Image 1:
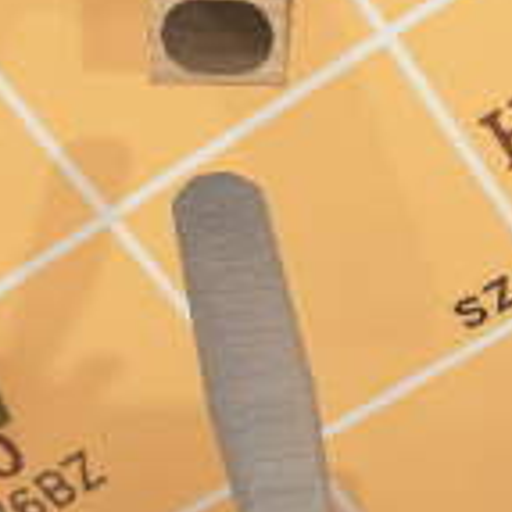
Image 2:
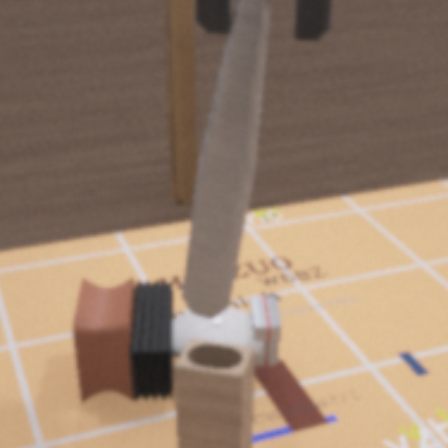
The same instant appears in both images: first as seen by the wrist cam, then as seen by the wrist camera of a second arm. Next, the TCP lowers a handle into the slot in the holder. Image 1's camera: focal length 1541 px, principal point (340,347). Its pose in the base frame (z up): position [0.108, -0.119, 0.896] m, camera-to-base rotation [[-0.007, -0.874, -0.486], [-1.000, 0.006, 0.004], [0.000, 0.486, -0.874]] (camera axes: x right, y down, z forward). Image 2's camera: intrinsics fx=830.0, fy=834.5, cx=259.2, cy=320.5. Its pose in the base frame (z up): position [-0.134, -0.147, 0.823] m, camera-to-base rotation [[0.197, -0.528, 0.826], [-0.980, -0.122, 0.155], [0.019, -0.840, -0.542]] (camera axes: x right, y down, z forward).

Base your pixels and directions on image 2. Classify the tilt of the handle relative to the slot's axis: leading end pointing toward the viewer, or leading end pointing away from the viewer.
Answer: away
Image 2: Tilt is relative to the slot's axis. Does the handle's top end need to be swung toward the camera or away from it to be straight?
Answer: The top end needs to be swung away from the camera.
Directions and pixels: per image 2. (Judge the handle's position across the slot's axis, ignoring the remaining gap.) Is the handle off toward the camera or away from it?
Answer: toward
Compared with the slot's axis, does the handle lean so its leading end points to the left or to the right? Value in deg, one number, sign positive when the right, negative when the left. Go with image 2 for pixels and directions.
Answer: -7
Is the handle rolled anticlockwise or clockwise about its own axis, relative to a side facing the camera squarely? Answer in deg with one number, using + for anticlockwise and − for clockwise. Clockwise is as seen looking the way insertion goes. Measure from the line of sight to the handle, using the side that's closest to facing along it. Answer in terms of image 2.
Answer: -9
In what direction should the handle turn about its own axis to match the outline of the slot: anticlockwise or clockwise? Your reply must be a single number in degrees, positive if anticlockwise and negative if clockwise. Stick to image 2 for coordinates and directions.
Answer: -2
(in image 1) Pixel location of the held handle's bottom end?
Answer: (214,187)
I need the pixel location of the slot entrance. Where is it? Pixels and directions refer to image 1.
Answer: (217,36)
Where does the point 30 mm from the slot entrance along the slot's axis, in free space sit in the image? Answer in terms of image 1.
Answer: (199,115)
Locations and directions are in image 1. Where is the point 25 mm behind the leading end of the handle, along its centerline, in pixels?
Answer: (241,307)
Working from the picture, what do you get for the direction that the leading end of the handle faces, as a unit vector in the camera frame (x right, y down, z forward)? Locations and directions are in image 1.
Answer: [-0.18, -0.63, 0.75]
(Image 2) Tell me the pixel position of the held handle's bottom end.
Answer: (203,310)
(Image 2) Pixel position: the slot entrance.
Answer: (214,356)
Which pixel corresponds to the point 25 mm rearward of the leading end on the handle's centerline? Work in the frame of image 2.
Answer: (216,231)
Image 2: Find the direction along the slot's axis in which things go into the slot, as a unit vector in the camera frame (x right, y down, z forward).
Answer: [-0.02, 0.84, 0.54]
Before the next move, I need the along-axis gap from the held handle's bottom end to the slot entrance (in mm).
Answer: 22.2 mm
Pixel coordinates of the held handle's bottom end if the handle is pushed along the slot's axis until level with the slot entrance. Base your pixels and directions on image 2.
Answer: (205,384)
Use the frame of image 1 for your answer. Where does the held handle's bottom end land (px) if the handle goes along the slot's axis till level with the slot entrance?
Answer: (226,124)
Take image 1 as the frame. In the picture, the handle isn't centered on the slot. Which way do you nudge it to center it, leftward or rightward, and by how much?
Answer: Leftward, 3.5 mm
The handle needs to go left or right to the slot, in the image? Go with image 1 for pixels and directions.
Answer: Left
